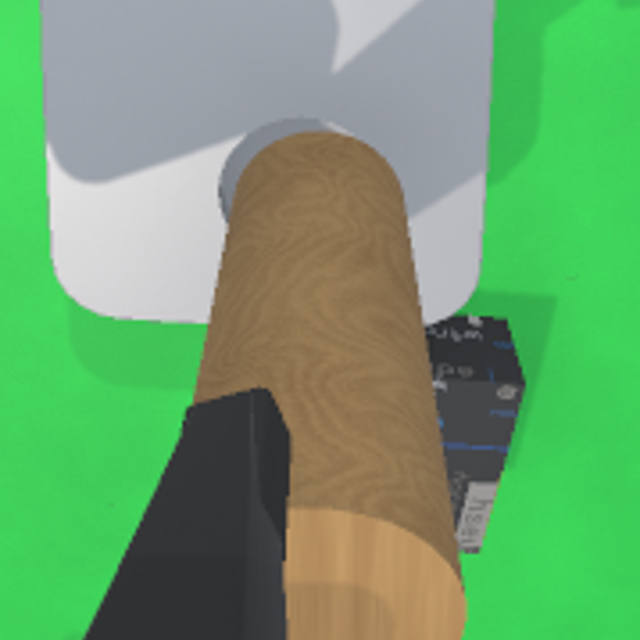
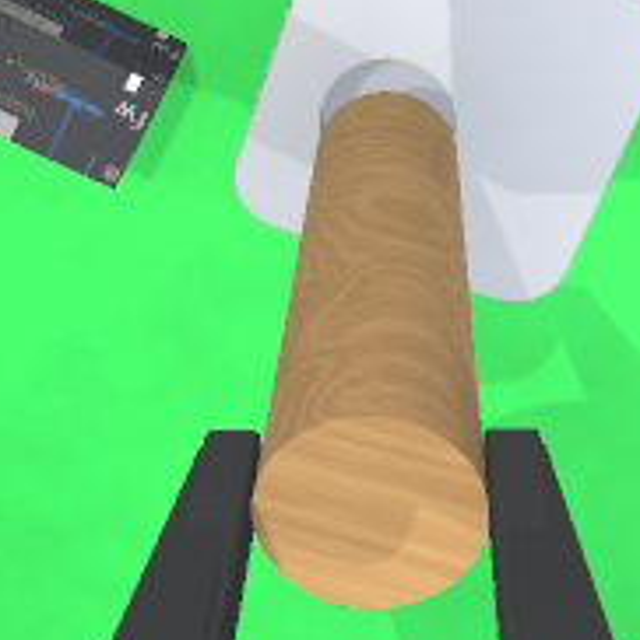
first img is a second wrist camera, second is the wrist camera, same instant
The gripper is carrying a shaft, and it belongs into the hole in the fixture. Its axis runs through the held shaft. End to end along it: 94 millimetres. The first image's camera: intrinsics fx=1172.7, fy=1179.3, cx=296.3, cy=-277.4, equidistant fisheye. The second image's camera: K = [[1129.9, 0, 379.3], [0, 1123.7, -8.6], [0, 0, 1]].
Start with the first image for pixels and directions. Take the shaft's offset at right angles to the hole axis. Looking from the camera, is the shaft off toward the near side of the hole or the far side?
Near side
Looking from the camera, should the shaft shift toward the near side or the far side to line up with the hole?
Far side
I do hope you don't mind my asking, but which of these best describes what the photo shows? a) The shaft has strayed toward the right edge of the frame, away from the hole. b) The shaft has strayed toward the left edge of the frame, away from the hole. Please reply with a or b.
a
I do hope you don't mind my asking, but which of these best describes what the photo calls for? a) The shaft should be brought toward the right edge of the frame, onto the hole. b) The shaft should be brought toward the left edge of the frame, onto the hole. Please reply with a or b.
b
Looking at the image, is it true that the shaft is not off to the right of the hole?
No
